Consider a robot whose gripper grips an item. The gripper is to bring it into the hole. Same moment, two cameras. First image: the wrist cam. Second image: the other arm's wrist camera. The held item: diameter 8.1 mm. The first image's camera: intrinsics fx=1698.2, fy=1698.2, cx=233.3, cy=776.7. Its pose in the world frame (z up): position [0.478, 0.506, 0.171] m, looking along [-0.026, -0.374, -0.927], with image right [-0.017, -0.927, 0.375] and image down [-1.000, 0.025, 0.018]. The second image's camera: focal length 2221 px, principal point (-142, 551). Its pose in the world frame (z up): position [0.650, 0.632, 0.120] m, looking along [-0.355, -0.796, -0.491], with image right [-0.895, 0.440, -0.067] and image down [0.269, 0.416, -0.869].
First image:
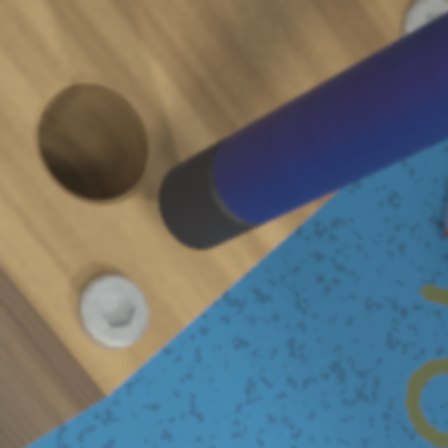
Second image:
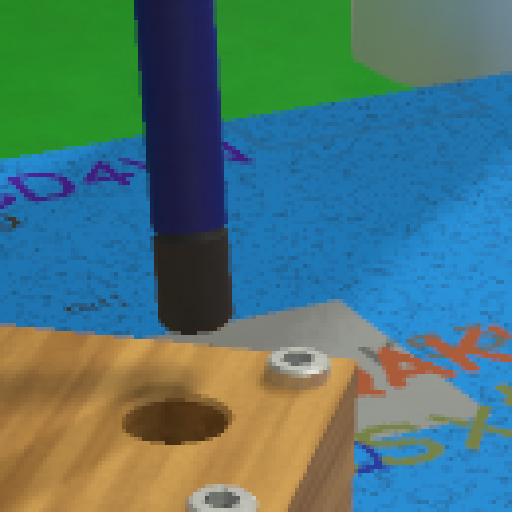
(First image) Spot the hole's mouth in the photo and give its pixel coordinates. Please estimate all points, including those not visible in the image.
(95, 139)
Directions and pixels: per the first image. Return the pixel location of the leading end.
(191, 209)
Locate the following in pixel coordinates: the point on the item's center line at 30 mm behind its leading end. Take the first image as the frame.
(382, 110)
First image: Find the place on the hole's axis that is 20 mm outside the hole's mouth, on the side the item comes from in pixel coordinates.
(167, 60)
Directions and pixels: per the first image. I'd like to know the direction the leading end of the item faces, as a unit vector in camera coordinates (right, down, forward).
[-0.52, -0.03, 0.85]
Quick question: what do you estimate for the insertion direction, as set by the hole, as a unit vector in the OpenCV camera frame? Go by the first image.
[-0.37, -0.02, 0.93]
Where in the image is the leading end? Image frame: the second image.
(196, 325)
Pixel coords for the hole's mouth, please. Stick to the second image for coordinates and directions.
(174, 417)
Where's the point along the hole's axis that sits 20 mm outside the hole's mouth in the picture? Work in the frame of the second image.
(175, 237)
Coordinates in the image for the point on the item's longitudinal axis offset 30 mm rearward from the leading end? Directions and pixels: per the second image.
(176, 42)
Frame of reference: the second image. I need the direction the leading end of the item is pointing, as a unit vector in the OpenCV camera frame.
[0.12, 0.93, 0.35]
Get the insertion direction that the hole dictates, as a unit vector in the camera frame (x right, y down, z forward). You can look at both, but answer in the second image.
[0.07, 0.87, 0.49]
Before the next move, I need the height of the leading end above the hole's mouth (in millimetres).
6 mm
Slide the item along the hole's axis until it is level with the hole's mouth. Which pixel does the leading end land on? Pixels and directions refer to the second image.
(196, 375)
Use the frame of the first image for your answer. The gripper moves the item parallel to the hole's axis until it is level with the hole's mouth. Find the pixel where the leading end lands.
(169, 226)
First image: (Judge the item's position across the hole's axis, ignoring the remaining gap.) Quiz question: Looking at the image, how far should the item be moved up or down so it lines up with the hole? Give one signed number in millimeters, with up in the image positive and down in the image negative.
+7 mm
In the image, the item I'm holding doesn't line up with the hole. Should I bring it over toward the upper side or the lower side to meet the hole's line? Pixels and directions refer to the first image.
upper
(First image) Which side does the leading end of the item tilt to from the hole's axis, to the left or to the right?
Left
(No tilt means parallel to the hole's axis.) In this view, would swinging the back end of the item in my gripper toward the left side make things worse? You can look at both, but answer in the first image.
No
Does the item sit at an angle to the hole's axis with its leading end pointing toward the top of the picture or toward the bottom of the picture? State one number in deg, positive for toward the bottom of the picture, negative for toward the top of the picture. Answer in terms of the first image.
-1
